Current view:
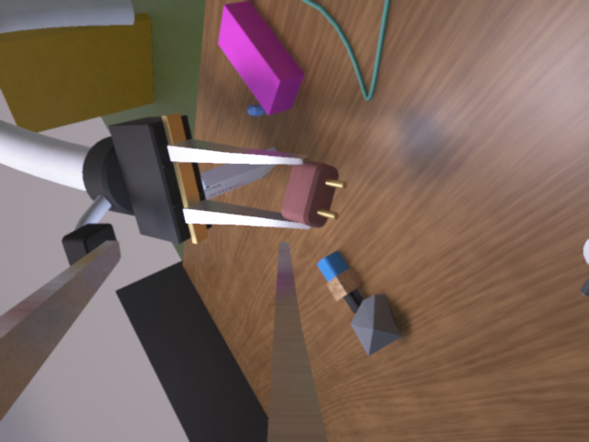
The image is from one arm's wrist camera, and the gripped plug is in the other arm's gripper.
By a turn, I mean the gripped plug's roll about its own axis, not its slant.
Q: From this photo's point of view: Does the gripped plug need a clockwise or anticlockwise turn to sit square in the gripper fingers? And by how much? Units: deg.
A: 29° anticlockwise

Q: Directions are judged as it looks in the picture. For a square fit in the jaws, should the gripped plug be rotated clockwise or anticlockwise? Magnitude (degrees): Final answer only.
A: 29° anticlockwise

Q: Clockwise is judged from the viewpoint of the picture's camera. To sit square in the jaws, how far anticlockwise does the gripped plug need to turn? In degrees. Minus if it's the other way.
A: +29
